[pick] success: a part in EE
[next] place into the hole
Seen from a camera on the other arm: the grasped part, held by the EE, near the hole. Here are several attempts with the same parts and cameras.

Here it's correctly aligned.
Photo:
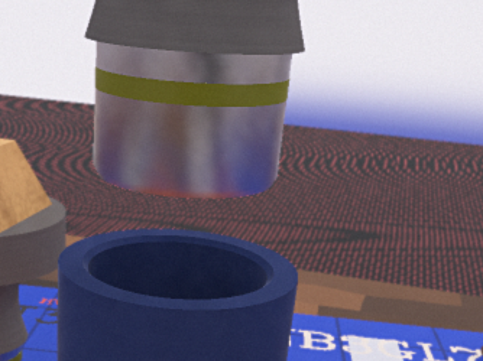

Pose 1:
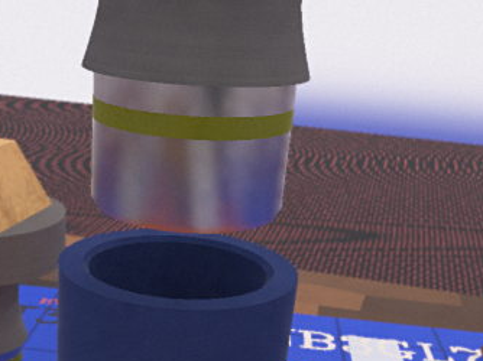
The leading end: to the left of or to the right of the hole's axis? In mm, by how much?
right, 0.5 mm

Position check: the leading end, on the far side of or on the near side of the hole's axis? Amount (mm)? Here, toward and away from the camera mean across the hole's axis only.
near side, 6.2 mm
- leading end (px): (185, 205)

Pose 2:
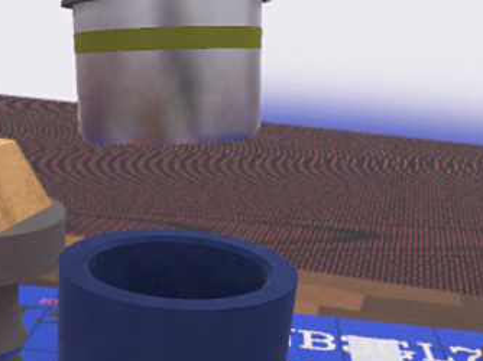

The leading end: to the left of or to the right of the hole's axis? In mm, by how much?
left, 2.9 mm

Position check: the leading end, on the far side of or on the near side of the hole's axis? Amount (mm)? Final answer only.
far side, 5.2 mm
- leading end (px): (169, 136)

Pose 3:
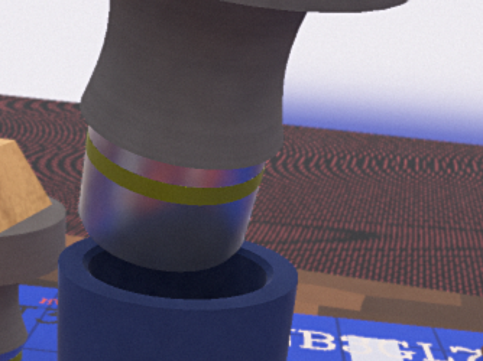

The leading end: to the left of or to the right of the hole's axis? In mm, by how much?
left, 3.5 mm

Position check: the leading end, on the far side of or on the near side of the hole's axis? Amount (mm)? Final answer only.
far side, 8.7 mm
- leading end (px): (161, 224)

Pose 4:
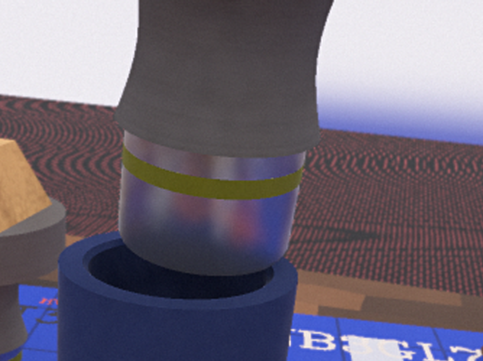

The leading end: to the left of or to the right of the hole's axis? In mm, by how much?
right, 3.9 mm

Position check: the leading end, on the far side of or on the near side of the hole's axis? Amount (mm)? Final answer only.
far side, 5.6 mm
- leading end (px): (202, 239)

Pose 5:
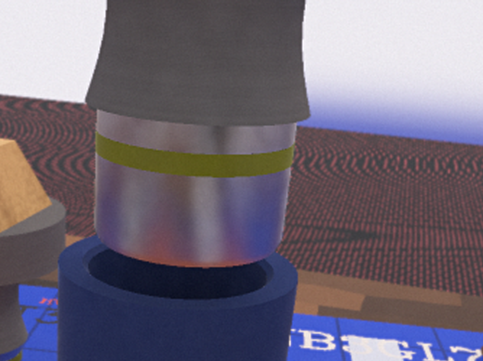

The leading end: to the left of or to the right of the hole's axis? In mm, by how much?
right, 1.2 mm

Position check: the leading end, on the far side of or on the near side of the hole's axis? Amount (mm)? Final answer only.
near side, 6.9 mm
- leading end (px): (187, 237)
